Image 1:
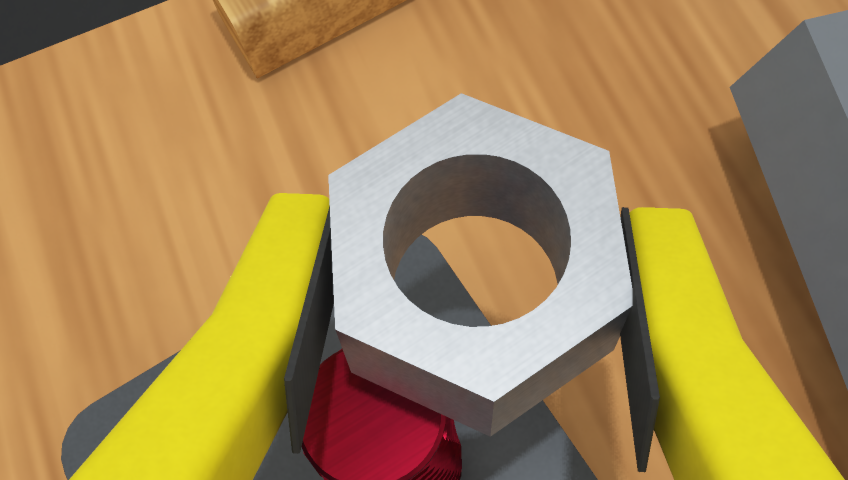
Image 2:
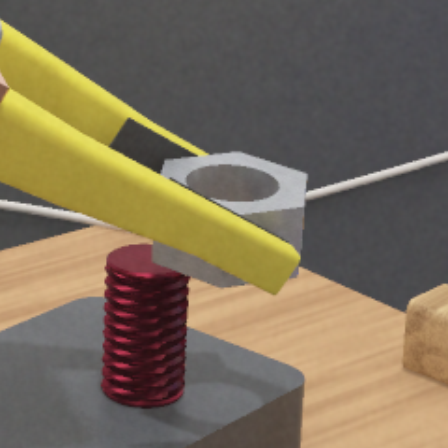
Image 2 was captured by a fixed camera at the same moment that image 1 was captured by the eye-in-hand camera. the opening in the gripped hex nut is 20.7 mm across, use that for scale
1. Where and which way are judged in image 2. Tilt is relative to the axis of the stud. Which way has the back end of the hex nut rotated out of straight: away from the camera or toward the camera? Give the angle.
Toward the camera, 3.4°
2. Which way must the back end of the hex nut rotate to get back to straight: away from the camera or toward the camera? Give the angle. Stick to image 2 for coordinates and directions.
Away from the camera, 3.4°
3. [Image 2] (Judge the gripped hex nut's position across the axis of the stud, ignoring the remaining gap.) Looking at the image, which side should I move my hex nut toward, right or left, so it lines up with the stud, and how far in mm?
Left, 17.9 mm
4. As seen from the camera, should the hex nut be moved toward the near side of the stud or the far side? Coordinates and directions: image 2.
far
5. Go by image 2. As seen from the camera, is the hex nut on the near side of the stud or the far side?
near
